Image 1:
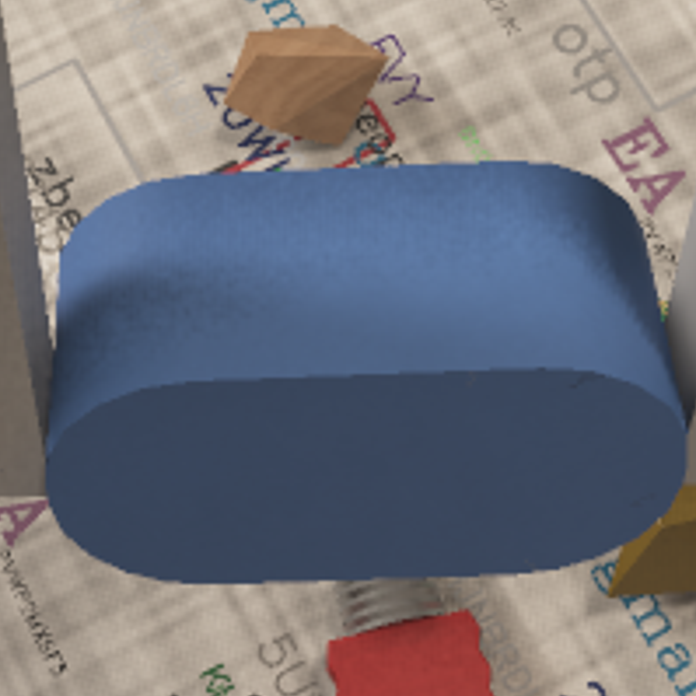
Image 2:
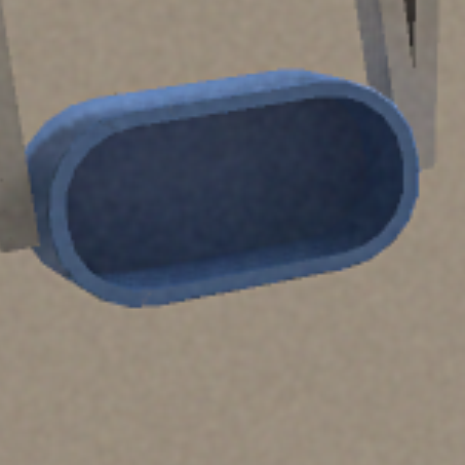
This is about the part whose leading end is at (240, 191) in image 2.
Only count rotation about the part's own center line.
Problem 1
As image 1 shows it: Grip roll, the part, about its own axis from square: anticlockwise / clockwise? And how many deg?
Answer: anticlockwise, 1.1°
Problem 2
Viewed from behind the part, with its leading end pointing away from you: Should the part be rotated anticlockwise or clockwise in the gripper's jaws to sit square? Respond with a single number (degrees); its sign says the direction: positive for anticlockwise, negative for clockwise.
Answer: -1.1
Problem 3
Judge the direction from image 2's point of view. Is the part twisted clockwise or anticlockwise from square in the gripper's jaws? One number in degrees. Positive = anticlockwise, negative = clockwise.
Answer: -1.1
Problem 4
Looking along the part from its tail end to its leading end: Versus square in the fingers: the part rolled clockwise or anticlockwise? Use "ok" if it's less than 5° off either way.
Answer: ok
